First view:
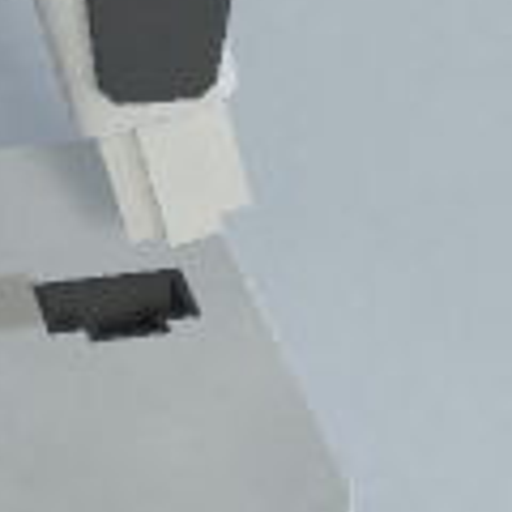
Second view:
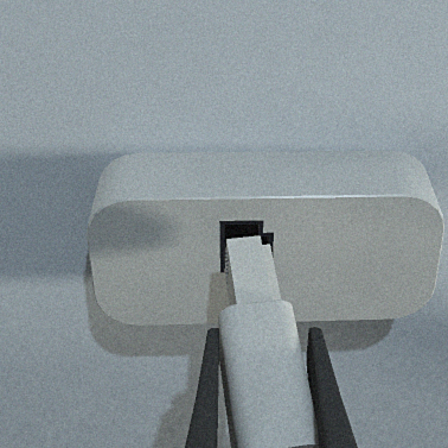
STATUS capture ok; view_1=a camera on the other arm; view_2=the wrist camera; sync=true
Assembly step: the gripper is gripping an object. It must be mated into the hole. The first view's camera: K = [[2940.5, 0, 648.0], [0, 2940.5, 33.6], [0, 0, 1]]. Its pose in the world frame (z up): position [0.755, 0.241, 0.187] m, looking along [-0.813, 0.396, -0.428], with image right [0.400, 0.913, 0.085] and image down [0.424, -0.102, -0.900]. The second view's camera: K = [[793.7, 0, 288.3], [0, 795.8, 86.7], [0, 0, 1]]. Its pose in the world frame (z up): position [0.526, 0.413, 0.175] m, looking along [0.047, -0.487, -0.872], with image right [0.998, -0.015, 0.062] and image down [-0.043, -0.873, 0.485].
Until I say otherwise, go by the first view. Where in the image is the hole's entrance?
[116, 300]
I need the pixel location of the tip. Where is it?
[184, 204]
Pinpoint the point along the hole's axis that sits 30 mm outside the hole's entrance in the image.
[118, 10]
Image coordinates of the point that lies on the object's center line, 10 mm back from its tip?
[160, 122]
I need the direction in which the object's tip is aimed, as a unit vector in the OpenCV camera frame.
[0.12, 0.78, 0.62]
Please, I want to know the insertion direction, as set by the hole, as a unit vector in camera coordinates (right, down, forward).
[-0.09, 0.90, 0.43]
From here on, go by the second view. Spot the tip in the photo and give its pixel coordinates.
[241, 253]
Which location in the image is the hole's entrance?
[241, 247]
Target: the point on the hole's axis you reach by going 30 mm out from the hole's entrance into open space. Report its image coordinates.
[243, 357]
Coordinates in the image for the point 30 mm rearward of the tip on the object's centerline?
[267, 400]
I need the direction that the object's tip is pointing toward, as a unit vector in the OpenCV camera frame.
[-0.19, -0.70, 0.69]
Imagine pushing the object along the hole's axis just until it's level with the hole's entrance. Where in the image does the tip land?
[241, 223]
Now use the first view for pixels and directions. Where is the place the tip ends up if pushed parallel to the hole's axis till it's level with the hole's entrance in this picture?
[182, 292]
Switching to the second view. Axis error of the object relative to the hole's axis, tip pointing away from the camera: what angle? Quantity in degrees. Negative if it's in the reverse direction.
-16
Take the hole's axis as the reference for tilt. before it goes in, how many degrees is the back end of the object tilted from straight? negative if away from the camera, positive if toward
-16°
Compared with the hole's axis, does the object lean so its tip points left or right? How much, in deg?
Left, 8°
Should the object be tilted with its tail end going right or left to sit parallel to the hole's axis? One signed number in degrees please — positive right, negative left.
-8
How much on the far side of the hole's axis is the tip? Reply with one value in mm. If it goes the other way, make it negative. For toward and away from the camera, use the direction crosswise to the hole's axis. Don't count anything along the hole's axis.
-6.3
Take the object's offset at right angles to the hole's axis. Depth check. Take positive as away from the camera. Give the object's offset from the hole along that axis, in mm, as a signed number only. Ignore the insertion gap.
-6.3
